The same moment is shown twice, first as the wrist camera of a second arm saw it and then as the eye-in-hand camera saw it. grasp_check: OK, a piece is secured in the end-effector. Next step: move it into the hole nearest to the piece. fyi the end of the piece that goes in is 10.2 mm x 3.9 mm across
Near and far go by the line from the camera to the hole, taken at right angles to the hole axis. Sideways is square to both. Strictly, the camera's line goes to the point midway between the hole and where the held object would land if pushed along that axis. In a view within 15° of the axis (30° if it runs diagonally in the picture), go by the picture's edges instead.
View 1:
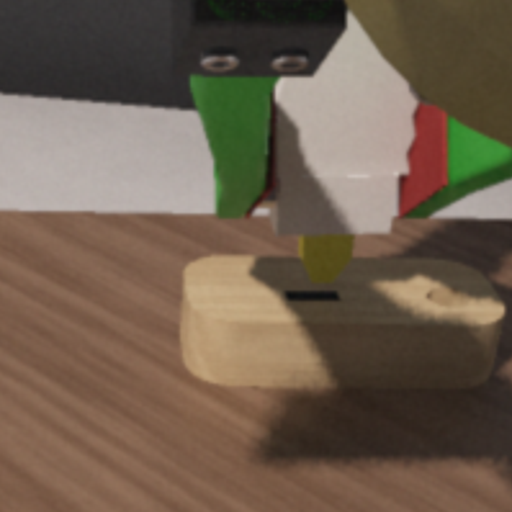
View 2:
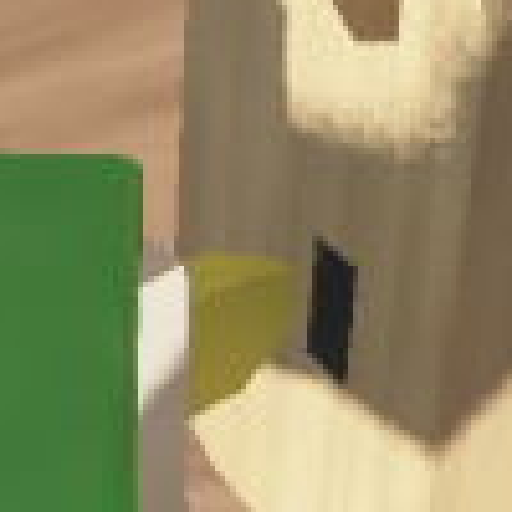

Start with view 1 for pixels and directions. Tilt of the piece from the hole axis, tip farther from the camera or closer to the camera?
Farther
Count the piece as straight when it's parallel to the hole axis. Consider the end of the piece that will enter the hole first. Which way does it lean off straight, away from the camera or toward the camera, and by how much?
Away from the camera, 5°
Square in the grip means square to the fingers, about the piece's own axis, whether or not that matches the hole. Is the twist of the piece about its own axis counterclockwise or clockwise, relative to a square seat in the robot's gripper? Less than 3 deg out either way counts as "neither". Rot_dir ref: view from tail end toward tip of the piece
neither
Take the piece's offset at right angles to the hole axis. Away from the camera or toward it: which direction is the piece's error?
Away from the camera.
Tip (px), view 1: (321,280)
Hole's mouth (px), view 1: (312,295)
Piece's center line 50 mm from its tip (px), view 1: (350,34)
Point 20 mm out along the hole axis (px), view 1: (324,202)
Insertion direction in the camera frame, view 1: [-0.03, 0.83, 0.56]
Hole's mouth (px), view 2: (331,312)
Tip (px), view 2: (288,289)
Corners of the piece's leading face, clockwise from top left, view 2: (281,260), (296,271), (296,318), (280,307)
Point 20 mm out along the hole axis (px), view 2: (92,410)
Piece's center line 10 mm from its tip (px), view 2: (177,346)
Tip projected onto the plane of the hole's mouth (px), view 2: (317,277)
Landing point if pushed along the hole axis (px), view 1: (320,291)
